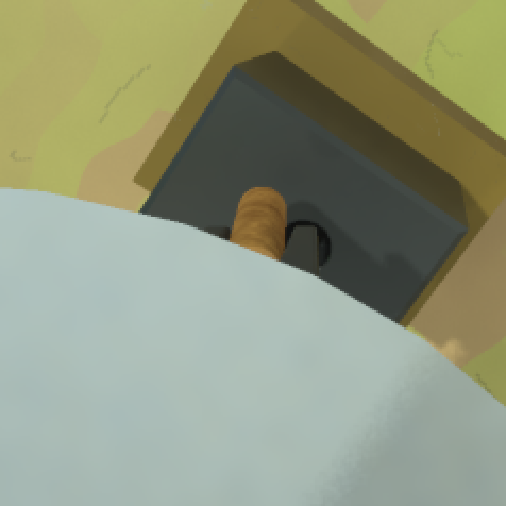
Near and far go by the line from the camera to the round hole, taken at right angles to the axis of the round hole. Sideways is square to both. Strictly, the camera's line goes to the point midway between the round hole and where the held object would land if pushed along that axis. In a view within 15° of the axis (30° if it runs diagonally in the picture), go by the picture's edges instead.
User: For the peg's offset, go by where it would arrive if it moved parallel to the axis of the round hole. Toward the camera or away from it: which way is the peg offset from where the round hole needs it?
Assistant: Toward
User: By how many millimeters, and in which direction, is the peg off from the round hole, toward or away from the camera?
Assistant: 5.7 mm toward the camera
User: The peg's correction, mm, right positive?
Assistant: 8.6 mm
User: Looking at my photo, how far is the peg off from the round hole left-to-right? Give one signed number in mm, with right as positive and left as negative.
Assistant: -8.6 mm
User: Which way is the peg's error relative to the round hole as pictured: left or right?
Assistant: Left
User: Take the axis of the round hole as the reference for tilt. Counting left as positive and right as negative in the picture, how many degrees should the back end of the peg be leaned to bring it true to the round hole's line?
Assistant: 7.1°
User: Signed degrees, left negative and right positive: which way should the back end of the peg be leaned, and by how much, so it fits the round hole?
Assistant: -7.1°
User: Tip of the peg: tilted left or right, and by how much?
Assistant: Left by 7.1°
